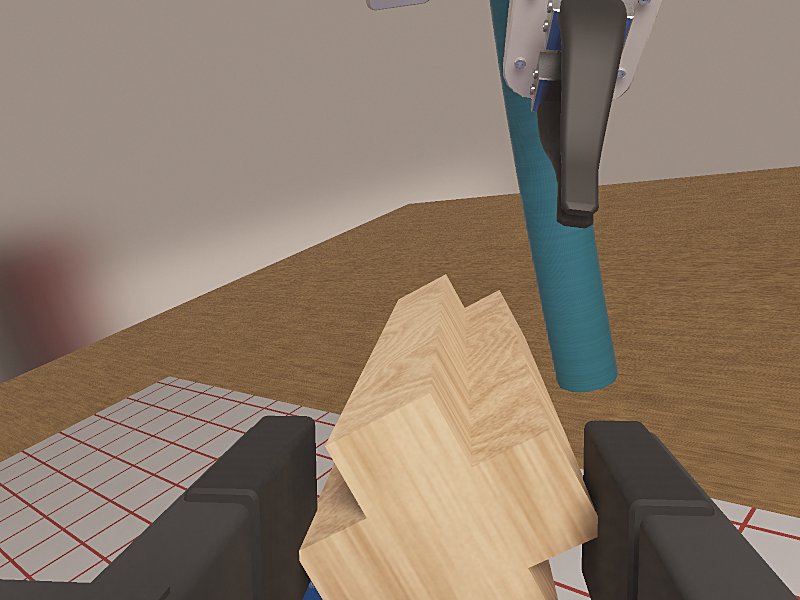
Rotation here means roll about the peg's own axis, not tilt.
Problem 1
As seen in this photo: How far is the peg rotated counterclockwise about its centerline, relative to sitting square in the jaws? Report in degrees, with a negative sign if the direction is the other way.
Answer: 28
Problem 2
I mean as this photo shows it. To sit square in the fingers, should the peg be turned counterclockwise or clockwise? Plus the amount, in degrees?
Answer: clockwise, 28°
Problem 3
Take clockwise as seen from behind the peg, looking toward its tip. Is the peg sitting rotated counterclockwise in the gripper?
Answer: yes
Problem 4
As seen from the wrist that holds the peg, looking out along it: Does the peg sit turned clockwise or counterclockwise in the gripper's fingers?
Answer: counterclockwise
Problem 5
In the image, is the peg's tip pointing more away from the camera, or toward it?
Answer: away
